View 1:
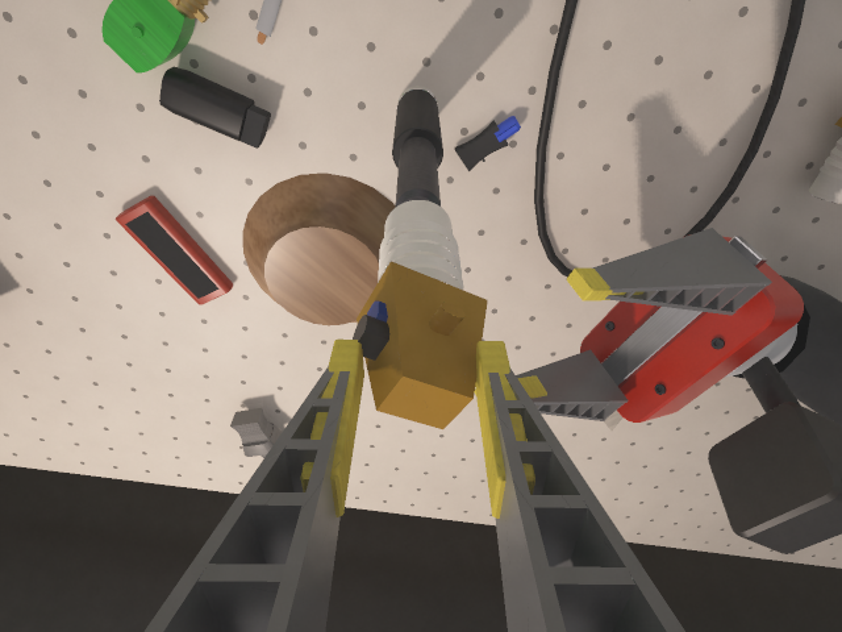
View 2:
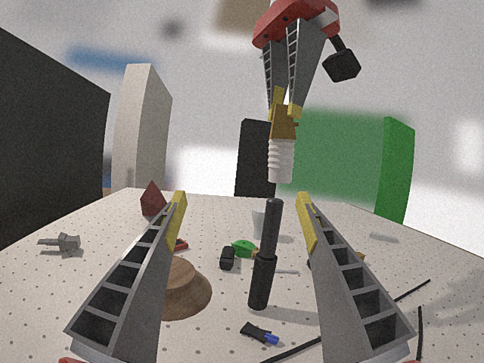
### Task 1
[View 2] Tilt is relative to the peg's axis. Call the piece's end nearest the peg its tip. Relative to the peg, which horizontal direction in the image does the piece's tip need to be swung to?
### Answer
Left

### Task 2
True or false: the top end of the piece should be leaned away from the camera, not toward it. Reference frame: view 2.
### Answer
True

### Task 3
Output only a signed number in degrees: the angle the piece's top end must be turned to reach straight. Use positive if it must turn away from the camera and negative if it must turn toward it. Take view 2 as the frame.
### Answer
3.8

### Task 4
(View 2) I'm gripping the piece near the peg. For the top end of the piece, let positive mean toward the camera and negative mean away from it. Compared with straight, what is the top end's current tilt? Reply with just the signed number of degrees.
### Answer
3.8

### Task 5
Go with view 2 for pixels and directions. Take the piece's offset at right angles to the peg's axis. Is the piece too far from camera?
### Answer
Yes

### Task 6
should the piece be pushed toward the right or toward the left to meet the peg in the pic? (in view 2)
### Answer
toward the left

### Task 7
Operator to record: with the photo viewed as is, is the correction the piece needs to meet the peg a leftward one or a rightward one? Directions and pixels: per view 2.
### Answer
Leftward
